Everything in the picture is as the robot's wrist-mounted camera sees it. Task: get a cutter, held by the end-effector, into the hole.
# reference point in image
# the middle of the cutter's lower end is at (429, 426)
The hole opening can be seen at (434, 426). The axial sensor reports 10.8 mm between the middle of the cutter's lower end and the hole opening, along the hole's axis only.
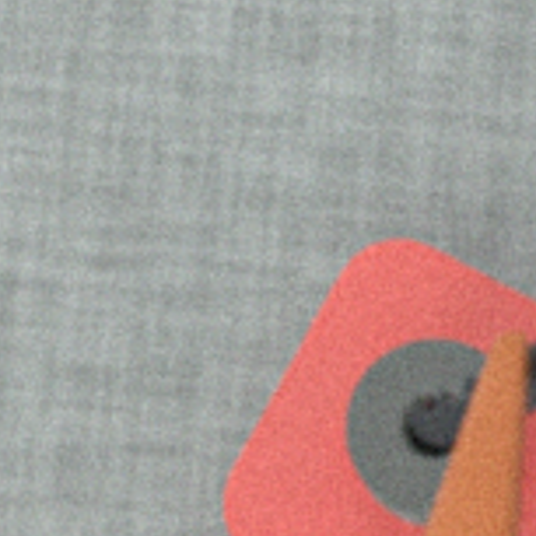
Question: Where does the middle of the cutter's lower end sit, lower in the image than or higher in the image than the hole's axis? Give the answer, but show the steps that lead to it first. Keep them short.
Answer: Leading end at (429, 426), hole at (434, 426)
Gap along the axis ≈ 10.8 mm
Pushed straight in, it lands at (431, 435)
Its miss has a component of 8.9 px down in the image
Scale that way ≈ 8.97 px/mm
Offset = 8.9 / 8.97 = 1.0 mm
=> lower
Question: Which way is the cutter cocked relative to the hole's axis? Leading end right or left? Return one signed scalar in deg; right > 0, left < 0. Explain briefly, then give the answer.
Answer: Leading end at (429, 426)
30 mm back along its center line: (491, 397)
If it were straight, that would be at (422, 394)
The difference has a component of 69.1 px right
At about 10.84 px/mm, that's 69.1 / 10.84 = 6.4 mm
Its back end leans asin(6.4 / 30) = 12° that way, so its leading end points left
=> -12
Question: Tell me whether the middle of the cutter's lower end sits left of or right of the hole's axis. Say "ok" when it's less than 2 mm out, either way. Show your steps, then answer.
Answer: Leading end at (429, 426), hole at (434, 426)
Gap along the axis ≈ 10.8 mm
Pushed straight in, it lands at (431, 435)
Its miss has a component of 3.6 px left
Scale that way ≈ 9.01 px/mm
Offset = 3.6 / 9.01 = 0.4 mm
=> ok
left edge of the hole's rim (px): (403, 426)
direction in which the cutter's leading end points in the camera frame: [-0.26, 0.15, 0.95]
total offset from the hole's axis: 1.1 mm
